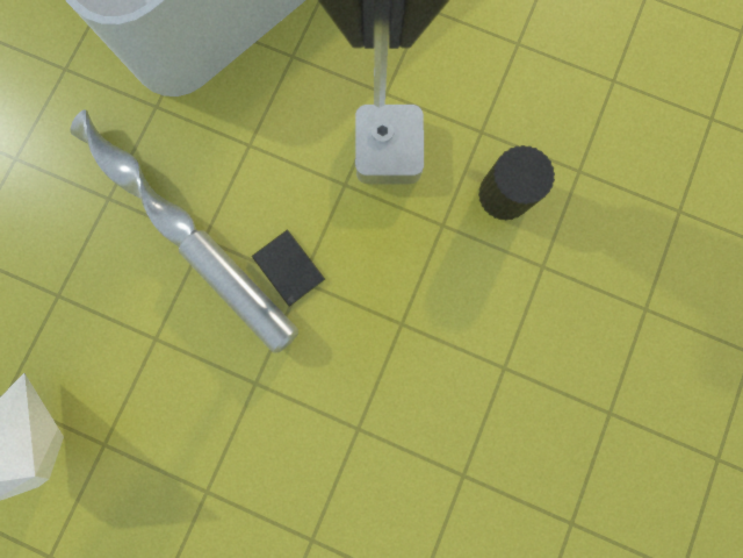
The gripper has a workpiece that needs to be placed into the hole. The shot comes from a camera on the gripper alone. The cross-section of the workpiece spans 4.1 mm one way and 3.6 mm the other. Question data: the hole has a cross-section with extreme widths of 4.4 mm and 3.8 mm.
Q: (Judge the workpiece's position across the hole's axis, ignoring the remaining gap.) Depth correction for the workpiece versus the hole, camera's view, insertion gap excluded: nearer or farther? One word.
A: nearer
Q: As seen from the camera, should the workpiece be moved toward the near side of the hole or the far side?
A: near
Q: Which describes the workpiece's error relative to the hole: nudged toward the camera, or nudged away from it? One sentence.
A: It's nudged away from the camera.
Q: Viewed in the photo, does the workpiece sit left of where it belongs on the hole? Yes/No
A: Yes
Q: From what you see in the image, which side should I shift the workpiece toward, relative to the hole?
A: The right
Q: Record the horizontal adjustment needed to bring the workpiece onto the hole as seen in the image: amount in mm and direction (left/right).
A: 1.6 mm right
